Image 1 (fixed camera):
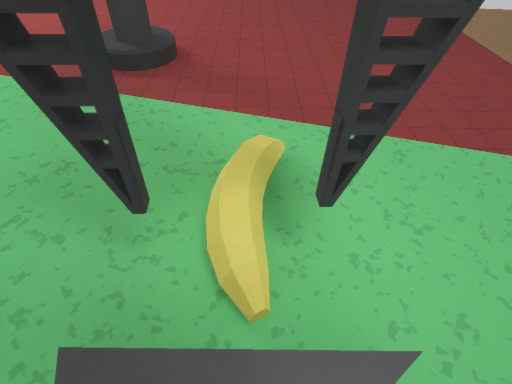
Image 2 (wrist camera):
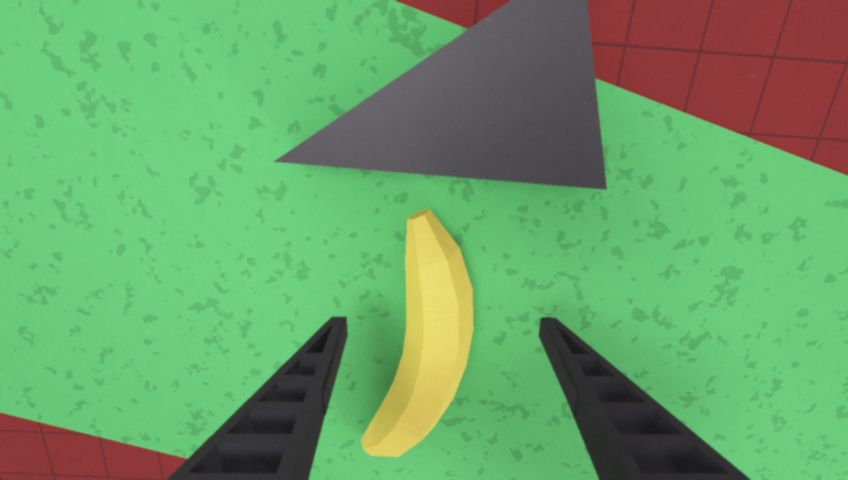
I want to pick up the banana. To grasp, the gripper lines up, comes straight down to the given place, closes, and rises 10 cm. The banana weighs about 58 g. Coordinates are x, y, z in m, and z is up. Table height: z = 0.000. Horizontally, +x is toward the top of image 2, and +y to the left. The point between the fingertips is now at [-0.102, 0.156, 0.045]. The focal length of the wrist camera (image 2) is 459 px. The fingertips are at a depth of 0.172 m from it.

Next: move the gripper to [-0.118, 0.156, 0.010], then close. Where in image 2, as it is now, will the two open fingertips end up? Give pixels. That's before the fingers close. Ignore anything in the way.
[361, 316] and [518, 316]

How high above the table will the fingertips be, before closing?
0.010 m

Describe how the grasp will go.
It's held firmly, and lifts cleanly.
